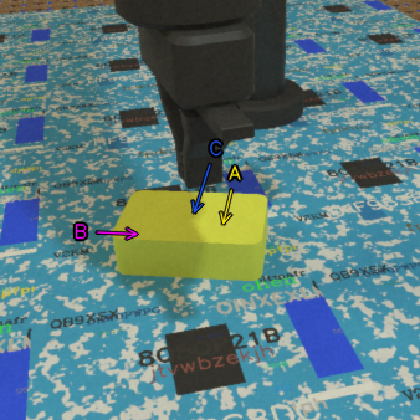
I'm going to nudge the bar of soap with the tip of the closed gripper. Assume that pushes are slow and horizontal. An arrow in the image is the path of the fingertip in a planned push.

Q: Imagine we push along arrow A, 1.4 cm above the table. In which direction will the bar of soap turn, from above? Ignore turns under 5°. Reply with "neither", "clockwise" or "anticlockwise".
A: clockwise

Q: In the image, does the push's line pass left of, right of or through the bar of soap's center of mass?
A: Right of it

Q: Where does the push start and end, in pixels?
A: From (231, 189) to (223, 223)
